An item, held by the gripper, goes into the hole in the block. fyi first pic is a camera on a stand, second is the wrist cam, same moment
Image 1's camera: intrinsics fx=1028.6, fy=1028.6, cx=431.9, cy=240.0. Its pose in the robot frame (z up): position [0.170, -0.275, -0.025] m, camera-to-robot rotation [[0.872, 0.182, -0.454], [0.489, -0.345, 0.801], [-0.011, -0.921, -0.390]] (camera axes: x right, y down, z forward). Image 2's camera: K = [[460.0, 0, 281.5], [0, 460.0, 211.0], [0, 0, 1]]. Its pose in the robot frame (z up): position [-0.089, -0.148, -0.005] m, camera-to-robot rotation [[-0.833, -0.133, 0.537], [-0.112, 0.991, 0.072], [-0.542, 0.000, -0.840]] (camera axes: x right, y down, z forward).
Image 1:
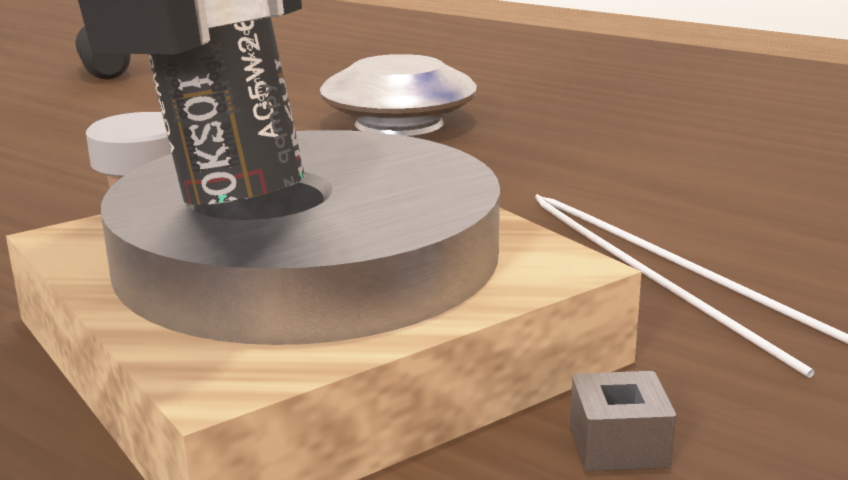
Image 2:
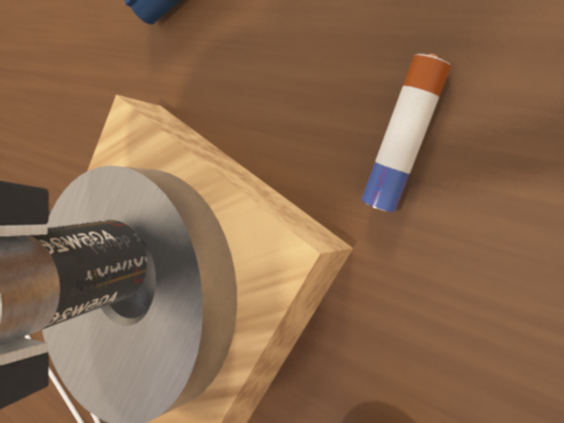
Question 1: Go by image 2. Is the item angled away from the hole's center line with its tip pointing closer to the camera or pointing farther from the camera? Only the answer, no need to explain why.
Farther

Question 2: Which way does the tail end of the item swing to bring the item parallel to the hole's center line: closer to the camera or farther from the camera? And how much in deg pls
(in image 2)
Farther, 11 deg

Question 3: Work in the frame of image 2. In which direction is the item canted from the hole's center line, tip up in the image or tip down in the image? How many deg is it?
Up, 6 deg

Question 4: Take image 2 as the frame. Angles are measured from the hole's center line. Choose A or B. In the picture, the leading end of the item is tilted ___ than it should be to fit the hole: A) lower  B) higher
B
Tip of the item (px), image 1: (245, 189)
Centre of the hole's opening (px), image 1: (258, 192)
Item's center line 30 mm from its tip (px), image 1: (212, 47)
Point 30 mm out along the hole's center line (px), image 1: (247, 56)
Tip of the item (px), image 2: (114, 259)
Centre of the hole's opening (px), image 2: (121, 276)
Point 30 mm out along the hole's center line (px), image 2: (30, 289)
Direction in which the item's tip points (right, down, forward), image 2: [0.35, -0.08, 0.93]
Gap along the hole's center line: 3 mm
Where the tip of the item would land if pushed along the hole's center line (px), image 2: (121, 258)
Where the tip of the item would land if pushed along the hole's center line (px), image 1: (246, 201)
